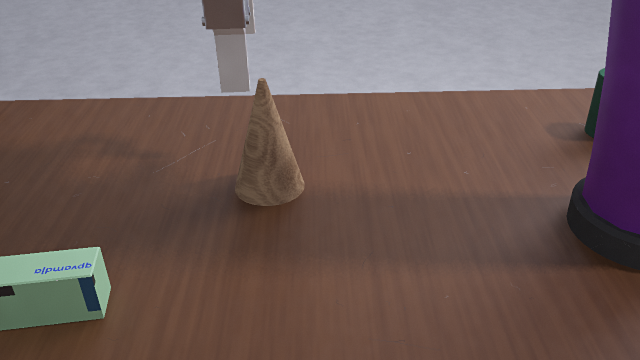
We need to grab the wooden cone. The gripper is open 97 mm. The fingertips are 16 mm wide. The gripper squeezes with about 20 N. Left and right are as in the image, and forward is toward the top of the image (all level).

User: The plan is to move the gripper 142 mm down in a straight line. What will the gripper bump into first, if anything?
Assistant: The table
